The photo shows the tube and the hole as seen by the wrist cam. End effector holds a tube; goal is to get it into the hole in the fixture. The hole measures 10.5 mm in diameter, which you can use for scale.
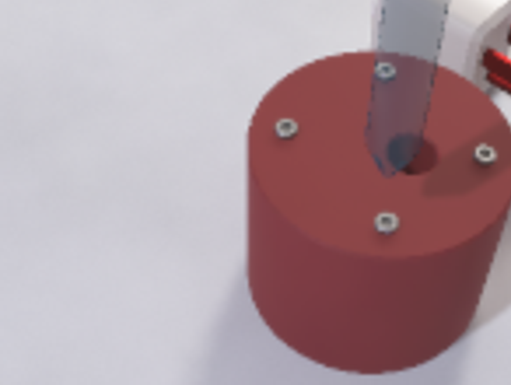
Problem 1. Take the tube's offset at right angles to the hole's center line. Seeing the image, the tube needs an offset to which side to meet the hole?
The right
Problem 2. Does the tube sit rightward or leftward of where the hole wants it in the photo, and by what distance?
Leftward, 3.8 mm
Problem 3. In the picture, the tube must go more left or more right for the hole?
More right
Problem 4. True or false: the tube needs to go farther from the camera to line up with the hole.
True
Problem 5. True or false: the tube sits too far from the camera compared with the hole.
False
